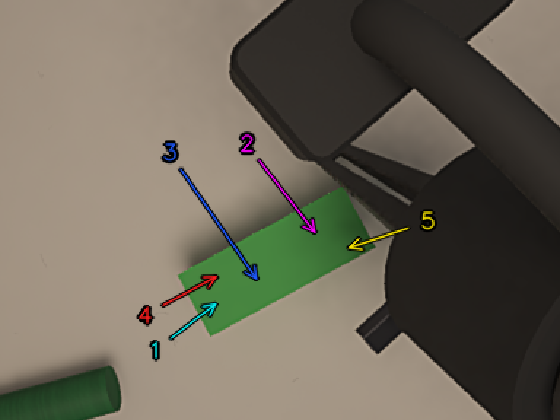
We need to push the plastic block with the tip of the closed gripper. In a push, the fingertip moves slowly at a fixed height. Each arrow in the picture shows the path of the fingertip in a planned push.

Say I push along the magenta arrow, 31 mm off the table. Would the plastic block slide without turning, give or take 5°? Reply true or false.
false
